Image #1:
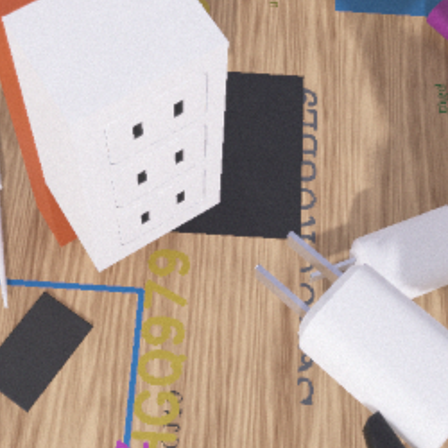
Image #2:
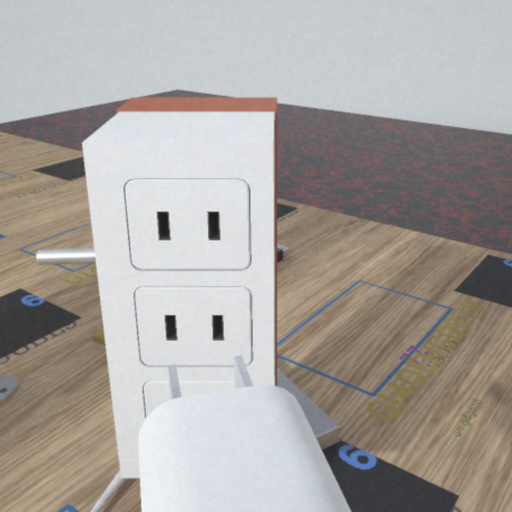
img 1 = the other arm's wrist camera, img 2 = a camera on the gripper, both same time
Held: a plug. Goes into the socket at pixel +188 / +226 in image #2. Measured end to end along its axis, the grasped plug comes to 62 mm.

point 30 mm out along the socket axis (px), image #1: [218, 208]
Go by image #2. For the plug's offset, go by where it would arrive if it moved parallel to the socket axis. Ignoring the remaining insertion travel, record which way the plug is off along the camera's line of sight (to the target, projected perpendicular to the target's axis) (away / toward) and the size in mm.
Away, 10.2 mm
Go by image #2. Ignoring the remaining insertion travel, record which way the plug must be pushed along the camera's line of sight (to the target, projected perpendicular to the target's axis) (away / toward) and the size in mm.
Toward, 10.2 mm
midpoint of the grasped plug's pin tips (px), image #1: [272, 253]
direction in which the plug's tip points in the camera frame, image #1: [-0.73, -0.56, 0.40]
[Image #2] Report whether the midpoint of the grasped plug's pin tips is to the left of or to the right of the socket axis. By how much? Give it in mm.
right, 11.8 mm
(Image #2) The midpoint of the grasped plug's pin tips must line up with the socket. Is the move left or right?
left
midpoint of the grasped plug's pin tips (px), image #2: [205, 373]
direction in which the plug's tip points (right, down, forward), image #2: [-0.25, -0.29, 0.93]
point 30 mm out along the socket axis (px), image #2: [169, 280]
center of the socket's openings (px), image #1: [158, 119]
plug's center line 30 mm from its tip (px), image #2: [233, 481]
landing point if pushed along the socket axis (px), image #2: [224, 272]
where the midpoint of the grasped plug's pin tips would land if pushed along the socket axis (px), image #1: [185, 127]
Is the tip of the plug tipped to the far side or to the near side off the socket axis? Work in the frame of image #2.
far side
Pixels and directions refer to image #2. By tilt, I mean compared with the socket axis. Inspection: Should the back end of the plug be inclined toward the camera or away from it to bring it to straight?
The back end should be inclined 7.3° away from the camera.
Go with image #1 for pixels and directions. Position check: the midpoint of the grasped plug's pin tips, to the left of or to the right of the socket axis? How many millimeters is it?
right, 5.1 mm
